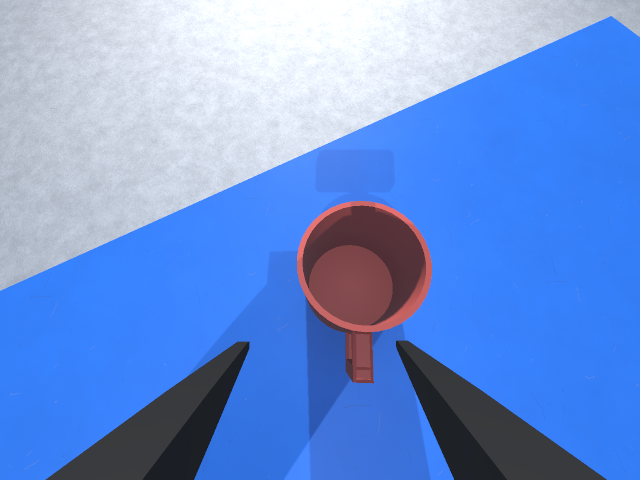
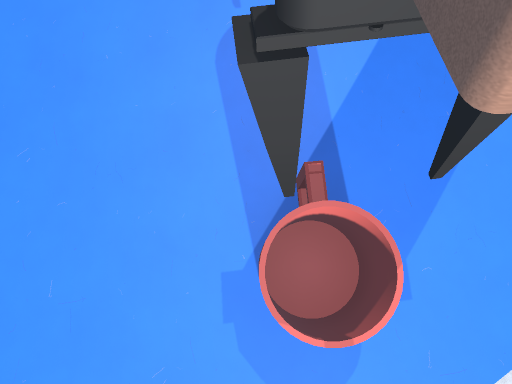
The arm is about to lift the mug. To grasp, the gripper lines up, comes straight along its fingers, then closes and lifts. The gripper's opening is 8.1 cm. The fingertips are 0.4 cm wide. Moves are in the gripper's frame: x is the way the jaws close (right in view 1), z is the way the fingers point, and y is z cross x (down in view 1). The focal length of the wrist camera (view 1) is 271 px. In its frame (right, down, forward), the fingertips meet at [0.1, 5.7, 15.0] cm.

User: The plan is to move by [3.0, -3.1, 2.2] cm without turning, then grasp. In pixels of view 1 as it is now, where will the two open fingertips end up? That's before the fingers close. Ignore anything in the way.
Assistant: [305, 279] and [435, 278]

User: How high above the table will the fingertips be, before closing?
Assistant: 8.0 cm

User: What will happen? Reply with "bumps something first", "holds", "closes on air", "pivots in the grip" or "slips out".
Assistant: bumps something first
